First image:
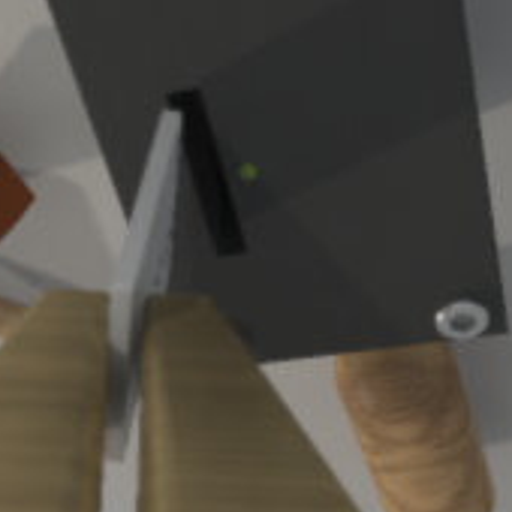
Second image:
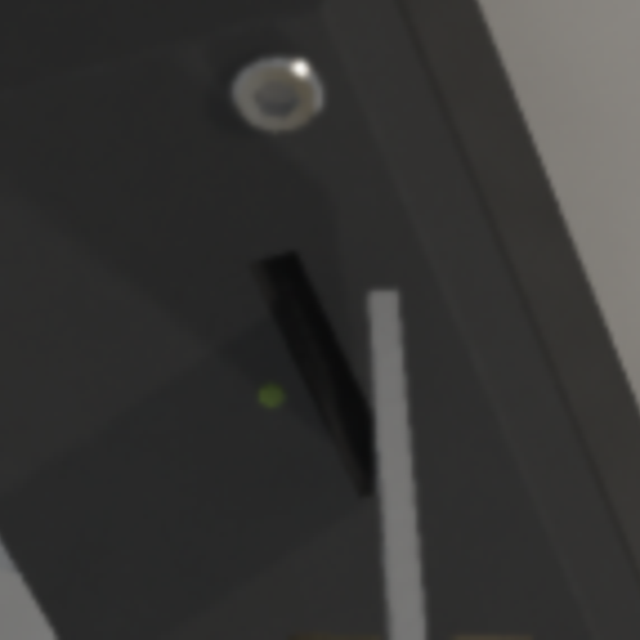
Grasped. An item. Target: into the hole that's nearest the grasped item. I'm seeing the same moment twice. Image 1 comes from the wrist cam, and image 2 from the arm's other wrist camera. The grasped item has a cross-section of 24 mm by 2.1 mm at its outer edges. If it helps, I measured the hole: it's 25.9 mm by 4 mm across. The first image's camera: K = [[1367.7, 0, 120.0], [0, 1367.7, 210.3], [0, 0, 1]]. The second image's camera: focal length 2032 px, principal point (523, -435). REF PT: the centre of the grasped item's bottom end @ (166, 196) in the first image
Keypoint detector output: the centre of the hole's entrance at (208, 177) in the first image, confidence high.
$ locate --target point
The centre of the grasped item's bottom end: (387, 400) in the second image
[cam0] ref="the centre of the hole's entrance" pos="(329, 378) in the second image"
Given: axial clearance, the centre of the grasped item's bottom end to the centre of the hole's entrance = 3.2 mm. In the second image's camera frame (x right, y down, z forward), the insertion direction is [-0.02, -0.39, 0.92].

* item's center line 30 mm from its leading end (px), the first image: (120, 366)
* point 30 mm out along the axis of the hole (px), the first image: (197, 361)
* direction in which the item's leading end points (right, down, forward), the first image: [0.18, -0.58, 0.79]
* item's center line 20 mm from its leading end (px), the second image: (405, 637)
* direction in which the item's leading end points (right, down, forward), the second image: [-0.12, -0.46, 0.88]
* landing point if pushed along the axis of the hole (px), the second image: (389, 369)
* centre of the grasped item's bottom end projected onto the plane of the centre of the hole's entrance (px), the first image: (168, 178)

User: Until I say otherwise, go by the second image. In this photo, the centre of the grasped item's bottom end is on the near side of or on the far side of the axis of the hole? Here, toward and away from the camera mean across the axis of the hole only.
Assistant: near side

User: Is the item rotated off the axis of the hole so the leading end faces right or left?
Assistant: left

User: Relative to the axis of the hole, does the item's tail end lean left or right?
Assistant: right

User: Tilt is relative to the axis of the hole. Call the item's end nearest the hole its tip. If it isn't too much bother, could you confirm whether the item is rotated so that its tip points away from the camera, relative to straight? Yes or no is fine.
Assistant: No

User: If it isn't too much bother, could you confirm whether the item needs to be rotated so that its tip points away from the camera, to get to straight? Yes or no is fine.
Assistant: Yes

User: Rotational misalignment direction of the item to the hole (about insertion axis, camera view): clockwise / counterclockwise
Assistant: clockwise

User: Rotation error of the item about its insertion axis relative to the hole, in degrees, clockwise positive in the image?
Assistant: +17
